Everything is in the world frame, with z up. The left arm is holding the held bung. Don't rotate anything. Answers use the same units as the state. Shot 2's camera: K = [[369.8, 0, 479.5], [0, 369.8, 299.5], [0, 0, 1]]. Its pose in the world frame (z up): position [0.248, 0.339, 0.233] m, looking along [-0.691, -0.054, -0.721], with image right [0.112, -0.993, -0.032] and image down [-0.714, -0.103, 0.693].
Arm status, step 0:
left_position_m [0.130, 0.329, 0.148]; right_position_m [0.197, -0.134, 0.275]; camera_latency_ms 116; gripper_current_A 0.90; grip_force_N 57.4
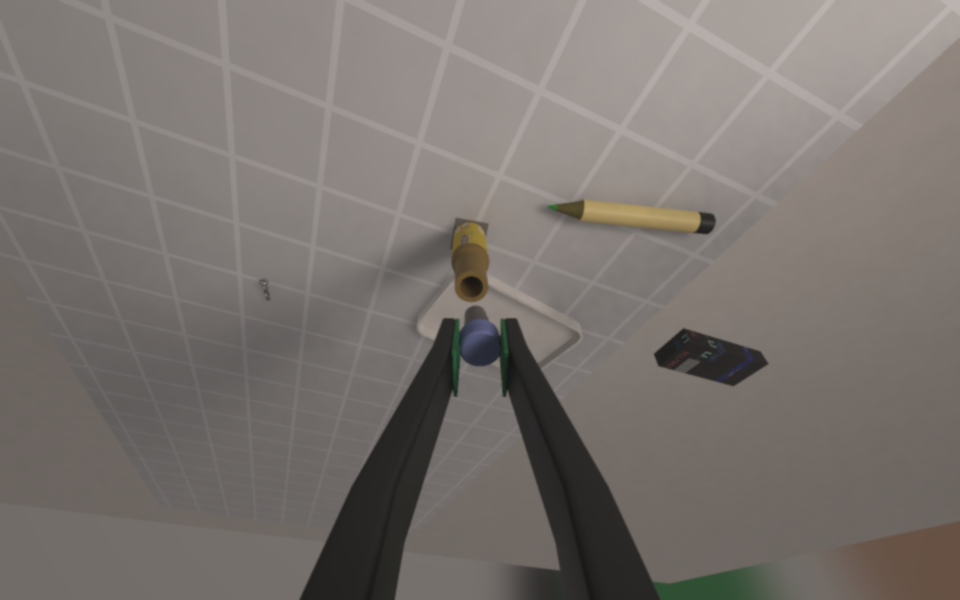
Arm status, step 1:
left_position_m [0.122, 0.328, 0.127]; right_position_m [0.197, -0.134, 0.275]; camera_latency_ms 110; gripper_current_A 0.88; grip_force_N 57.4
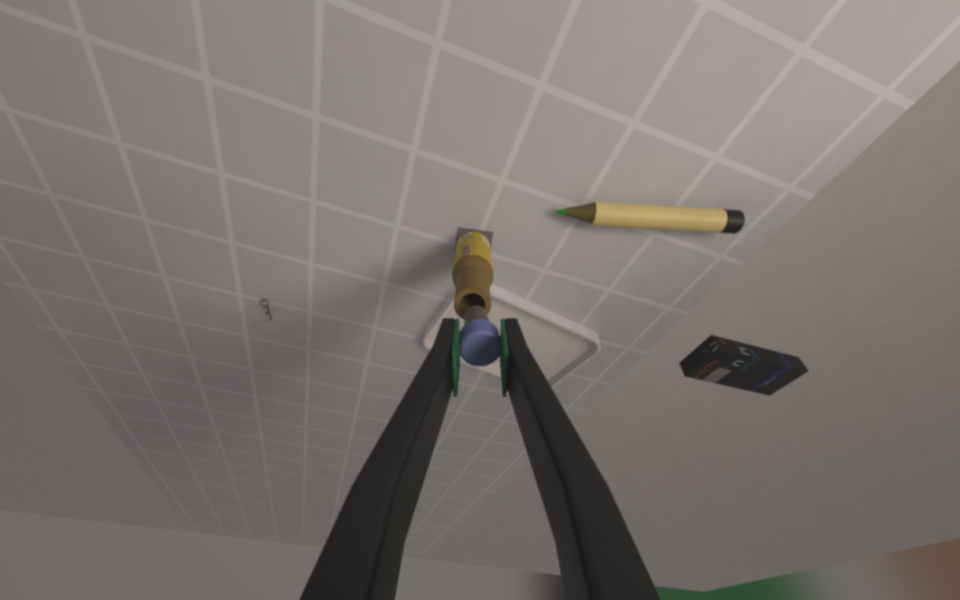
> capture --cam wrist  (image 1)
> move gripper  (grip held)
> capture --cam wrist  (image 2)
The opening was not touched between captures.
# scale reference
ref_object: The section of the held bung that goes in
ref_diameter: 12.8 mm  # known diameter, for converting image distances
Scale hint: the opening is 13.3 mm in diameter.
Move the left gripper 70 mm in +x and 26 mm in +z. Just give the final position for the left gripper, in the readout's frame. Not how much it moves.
[0.192, 0.328, 0.153]
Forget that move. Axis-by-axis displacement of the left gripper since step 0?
[-0.008, -0.001, -0.021]
